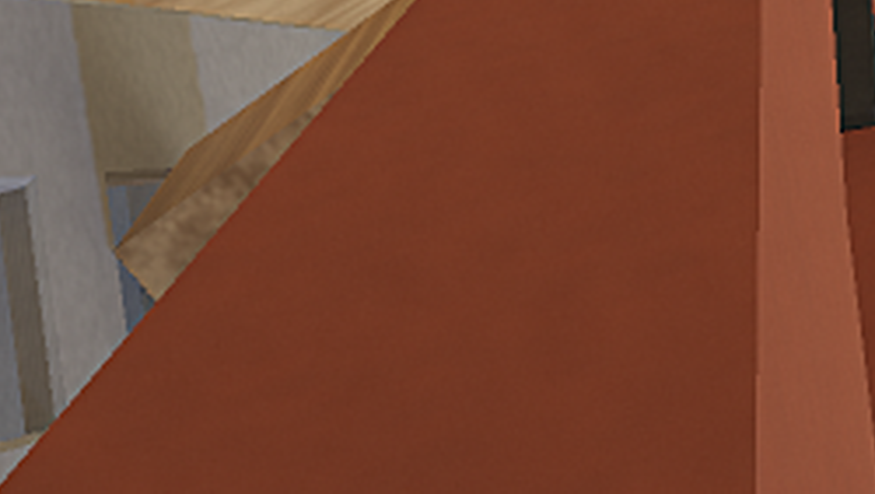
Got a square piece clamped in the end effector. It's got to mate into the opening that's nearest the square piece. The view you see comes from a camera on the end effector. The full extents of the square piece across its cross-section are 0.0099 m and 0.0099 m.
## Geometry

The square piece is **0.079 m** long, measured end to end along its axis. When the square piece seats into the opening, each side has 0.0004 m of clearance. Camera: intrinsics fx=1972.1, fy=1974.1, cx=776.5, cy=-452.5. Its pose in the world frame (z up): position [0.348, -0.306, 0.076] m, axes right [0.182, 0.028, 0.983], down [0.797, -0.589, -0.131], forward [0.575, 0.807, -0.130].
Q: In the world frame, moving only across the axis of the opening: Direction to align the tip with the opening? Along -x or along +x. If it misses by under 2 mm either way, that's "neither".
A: neither

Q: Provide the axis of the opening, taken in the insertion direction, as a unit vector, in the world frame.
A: [0.10, -0.13, -0.99]

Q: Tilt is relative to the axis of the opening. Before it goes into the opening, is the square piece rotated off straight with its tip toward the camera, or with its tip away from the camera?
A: It's rotated with its tip away from the camera.

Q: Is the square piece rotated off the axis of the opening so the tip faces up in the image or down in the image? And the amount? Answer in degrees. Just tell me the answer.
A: 17° down

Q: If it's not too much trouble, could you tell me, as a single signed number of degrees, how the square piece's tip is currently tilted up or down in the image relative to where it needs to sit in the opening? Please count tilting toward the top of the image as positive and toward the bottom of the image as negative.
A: -17°

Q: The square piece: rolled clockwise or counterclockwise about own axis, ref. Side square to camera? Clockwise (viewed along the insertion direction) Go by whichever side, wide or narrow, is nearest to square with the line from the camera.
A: counterclockwise

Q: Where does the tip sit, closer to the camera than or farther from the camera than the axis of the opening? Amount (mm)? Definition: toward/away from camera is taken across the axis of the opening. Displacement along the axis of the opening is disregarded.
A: 0.0 mm

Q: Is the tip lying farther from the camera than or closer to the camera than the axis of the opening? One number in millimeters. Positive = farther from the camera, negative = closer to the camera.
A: 0.0

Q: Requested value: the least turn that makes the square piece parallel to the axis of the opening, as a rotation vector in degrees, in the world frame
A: [6, 20, -2]

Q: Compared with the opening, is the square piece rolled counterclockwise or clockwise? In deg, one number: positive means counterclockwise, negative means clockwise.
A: 28

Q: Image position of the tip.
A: (210, 270)

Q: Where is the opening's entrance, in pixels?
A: (173, 280)

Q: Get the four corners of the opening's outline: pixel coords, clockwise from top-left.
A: (108, 179), (201, 174), (233, 375), (140, 402)

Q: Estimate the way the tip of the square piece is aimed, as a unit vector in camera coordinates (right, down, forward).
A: [-0.78, 0.59, 0.19]

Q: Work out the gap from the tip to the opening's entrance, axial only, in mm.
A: 2.1

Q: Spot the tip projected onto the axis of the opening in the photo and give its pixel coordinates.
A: (210, 270)

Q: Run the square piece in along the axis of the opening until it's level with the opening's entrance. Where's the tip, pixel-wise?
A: (173, 280)
